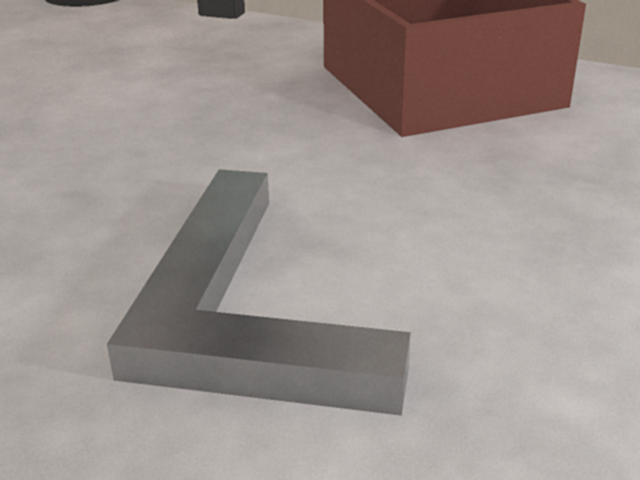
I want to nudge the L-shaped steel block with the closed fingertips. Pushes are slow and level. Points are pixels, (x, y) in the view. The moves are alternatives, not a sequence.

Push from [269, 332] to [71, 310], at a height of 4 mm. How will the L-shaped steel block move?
It slides, and turns clockwise by about 35° (seen from above).

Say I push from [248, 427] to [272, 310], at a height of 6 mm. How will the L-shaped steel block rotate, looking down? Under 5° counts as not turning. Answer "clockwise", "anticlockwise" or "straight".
anticlockwise

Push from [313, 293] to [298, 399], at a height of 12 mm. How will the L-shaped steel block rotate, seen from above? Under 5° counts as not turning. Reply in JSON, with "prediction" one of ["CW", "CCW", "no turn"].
{"prediction": "CW"}

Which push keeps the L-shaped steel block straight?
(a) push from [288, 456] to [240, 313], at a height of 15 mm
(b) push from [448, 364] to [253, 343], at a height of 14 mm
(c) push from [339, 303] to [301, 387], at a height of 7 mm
(a)

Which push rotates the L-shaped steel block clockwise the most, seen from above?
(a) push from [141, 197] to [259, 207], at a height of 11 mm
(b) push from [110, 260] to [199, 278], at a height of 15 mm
(a)

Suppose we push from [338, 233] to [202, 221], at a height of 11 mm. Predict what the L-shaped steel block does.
It slides, and turns counterclockwise by about 20° (seen from above).

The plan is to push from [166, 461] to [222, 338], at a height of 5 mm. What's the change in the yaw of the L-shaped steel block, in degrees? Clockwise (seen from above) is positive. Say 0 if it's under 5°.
0
